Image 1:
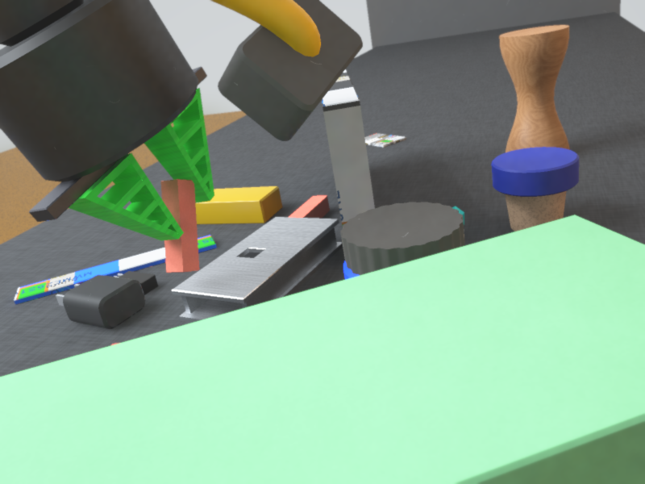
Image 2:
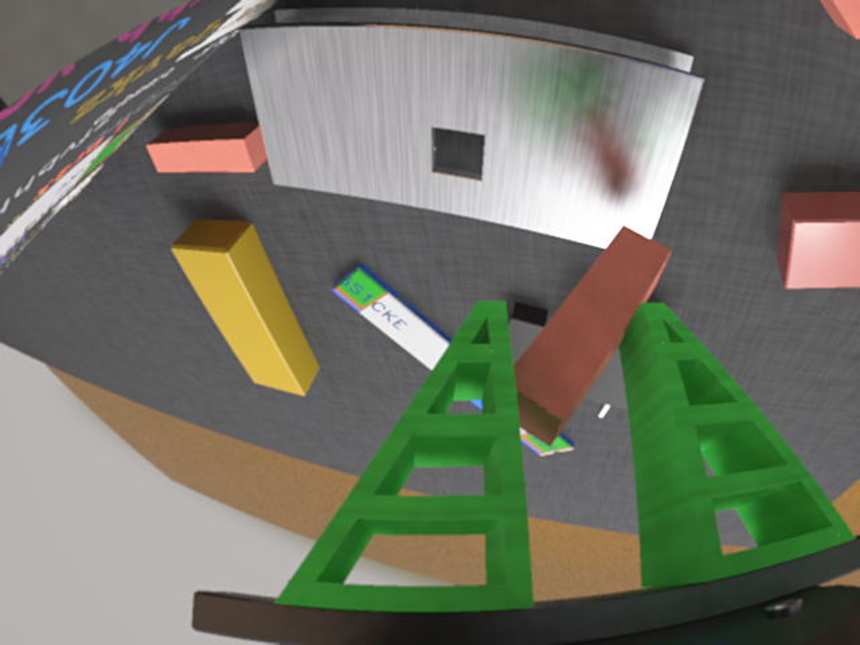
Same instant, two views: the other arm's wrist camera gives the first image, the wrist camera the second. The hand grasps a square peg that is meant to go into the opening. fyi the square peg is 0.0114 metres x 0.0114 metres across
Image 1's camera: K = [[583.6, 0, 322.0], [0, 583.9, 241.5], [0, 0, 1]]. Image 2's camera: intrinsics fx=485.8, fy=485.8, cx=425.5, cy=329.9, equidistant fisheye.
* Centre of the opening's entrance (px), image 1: (251, 252)
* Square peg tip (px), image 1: (183, 271)
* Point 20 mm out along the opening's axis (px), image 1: (243, 219)
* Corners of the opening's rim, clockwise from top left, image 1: (236, 256), (248, 247), (265, 248), (253, 258)
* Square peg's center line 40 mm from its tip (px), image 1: (178, 191)
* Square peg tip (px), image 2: (640, 255)
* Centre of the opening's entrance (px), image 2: (456, 154)
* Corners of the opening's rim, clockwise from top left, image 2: (431, 127), (484, 135), (481, 181), (431, 172)
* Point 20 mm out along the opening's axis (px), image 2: (428, 204)
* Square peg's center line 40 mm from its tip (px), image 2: (544, 392)
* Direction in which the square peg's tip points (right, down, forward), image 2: [0.64, -0.65, 0.41]
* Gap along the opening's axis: 9.5 mm
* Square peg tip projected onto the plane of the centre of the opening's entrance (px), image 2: (640, 228)
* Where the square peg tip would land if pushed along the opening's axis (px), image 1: (187, 288)
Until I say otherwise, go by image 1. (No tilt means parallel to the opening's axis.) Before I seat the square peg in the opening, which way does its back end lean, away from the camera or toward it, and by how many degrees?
Away from the camera, by 19 degrees.
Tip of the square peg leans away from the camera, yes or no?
No
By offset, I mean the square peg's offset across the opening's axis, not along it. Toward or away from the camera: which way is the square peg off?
Toward the camera
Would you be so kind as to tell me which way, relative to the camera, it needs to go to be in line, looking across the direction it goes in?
Away from the camera
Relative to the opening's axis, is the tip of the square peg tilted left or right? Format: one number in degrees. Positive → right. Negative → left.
-11
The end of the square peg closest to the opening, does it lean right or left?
It leans left.
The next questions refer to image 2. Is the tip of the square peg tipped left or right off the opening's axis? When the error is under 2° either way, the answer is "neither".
Right
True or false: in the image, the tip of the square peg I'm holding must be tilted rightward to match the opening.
False
